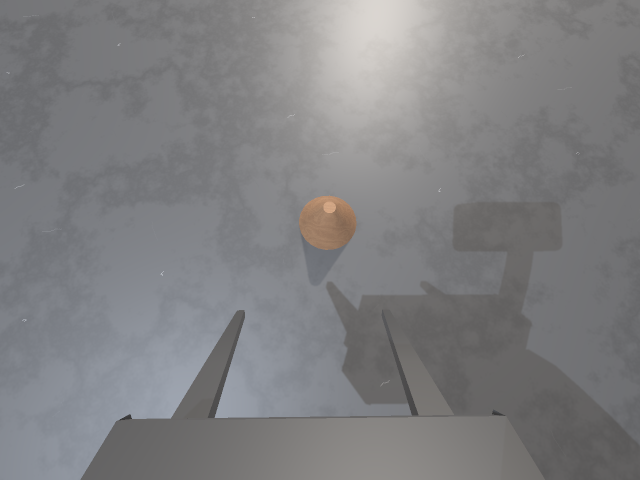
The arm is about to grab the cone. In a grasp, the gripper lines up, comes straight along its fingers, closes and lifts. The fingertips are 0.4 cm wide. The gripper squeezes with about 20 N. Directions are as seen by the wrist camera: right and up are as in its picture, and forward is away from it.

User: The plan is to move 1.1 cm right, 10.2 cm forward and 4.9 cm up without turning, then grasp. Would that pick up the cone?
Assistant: No.

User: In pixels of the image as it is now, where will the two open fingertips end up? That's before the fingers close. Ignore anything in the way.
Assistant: [288, 222] and [370, 222]

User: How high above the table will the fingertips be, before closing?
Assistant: 2.0 cm

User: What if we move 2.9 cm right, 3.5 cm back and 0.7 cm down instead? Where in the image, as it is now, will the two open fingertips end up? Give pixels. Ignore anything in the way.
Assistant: [301, 354] and [477, 353]

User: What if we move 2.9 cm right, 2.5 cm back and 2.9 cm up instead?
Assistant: [302, 254] and [465, 254]

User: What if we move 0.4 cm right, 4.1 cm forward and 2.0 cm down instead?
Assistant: [268, 331] and [376, 330]

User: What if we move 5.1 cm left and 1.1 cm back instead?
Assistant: [123, 318] and [272, 317]
